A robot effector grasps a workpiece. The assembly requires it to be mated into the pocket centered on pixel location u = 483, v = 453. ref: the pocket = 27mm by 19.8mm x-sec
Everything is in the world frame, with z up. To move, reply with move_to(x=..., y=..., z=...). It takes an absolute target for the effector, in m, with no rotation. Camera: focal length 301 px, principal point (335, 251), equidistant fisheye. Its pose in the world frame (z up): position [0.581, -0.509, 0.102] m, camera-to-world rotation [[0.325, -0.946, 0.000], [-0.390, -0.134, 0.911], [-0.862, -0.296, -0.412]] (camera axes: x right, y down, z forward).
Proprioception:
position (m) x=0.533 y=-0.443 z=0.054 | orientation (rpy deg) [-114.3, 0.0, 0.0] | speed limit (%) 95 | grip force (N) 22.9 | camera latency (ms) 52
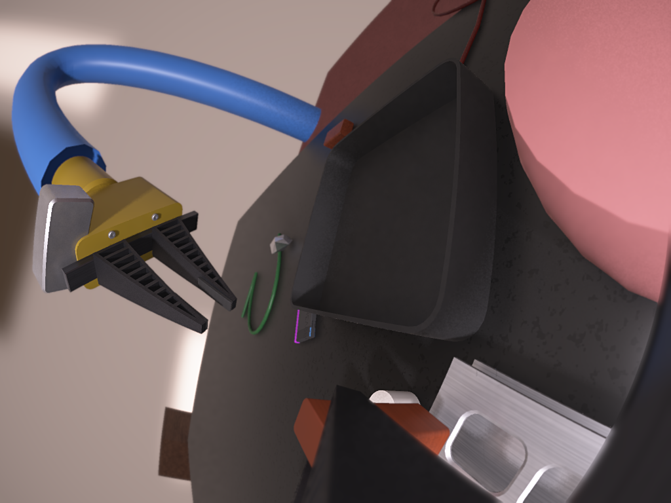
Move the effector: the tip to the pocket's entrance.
move_to(x=0.536, y=-0.464, z=0.047)
